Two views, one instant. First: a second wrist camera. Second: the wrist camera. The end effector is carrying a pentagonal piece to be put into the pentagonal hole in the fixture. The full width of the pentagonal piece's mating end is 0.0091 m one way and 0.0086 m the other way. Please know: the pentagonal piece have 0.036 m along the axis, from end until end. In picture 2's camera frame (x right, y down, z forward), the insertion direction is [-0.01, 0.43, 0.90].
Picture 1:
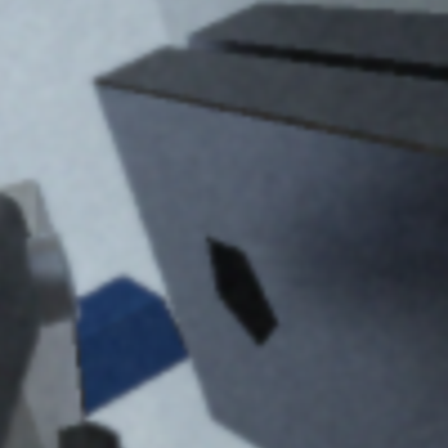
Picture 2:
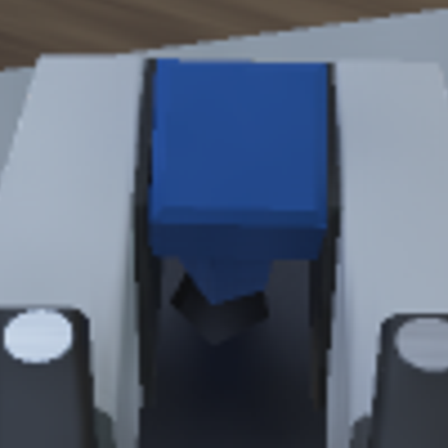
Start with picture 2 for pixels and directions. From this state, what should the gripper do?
Swing the pentagonal piece's tail end 5° away from the viewer, pivoting on its leading end. Turn it 10° anticlockwise, as seen from its tail end. Move the pentagonal piece 0.8 mm toward the viewer. Then slide it straight in.
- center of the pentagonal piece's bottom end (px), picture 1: (157, 321)
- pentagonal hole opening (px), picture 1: (240, 291)
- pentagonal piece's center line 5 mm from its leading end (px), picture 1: (106, 349)
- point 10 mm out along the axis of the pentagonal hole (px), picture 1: (135, 344)
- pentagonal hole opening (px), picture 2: (221, 294)
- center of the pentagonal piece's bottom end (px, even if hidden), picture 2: (227, 261)
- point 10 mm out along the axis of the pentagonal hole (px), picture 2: (222, 260)
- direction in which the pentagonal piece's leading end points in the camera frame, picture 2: [-0.03, 0.34, 0.94]
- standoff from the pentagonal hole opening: 7.3 mm
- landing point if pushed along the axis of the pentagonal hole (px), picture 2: (226, 287)
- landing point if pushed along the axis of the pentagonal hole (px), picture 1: (234, 282)
